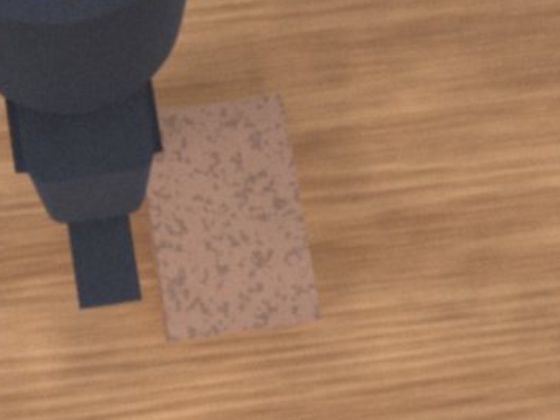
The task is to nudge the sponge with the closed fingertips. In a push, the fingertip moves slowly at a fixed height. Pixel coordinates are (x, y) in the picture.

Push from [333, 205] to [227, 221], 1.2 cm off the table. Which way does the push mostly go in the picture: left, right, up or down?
left

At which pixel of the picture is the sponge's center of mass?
[222, 221]

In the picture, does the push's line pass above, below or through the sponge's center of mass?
Through it

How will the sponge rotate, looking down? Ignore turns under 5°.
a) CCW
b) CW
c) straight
c
